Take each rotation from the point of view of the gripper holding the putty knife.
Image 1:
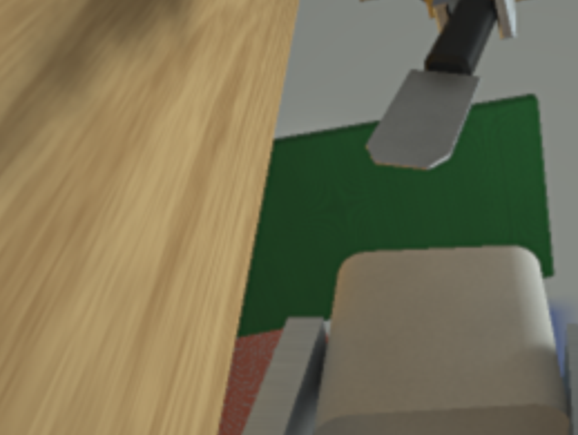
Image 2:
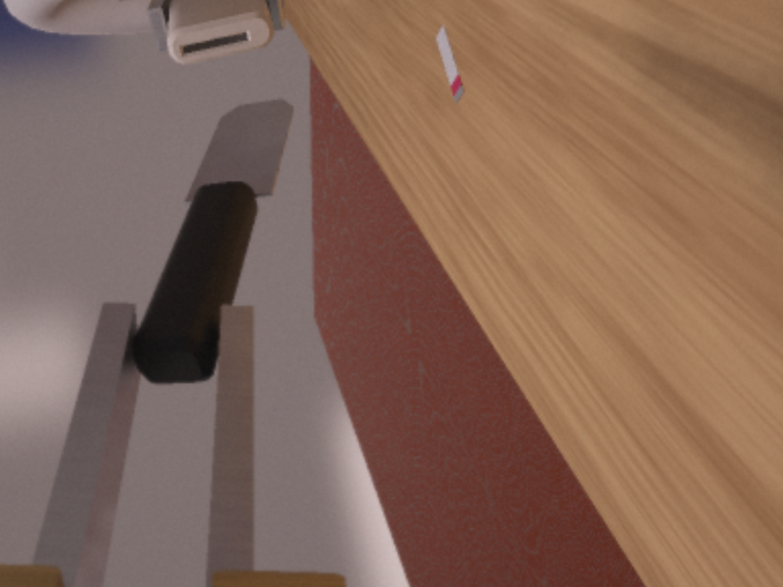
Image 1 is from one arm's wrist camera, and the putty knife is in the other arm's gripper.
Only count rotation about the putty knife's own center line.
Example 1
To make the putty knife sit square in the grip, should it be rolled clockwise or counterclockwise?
Clockwise
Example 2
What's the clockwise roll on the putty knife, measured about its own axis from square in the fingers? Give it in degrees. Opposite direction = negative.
-14
